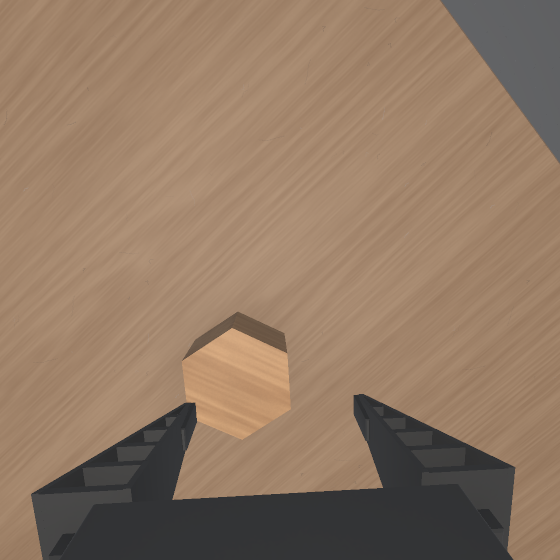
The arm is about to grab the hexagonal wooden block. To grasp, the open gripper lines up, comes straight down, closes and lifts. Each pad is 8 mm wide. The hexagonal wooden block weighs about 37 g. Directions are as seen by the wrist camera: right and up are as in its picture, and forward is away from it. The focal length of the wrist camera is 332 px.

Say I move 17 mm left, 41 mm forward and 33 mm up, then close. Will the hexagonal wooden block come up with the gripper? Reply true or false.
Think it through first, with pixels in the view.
Open fingertips: [182, 315] and [302, 310]
Their height above the table: 9 mm
Way in: clear.
The fingers overlap it by 20 mm from their tips.
They meet a corner or a slope.
That's too steep for friction to hold.
Answer: false

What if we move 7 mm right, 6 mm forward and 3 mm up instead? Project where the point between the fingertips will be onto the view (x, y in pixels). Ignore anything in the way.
[291, 396]

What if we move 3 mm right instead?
[283, 408]
